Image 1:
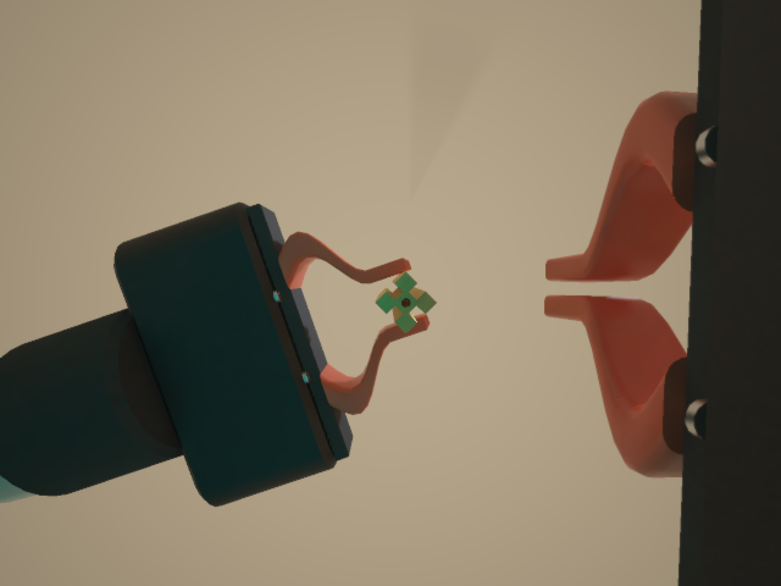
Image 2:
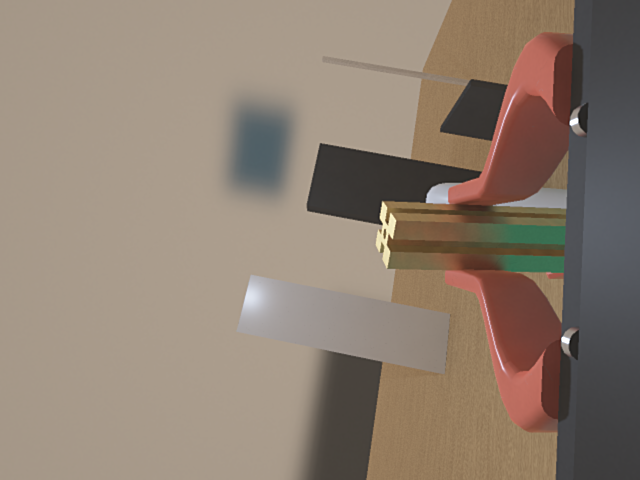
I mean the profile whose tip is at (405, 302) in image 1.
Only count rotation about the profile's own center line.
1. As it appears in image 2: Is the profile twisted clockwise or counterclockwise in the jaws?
Clockwise
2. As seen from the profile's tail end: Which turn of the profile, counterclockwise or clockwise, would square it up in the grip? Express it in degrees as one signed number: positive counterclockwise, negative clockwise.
26
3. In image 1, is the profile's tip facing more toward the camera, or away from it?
Toward
